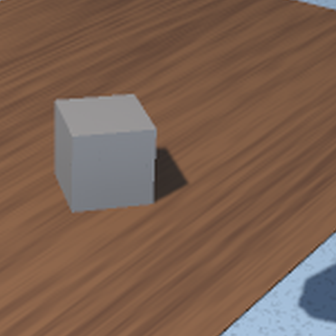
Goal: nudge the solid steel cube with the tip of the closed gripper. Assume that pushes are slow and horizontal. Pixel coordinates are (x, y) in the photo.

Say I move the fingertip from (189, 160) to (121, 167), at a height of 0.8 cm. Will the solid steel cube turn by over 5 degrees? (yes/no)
no
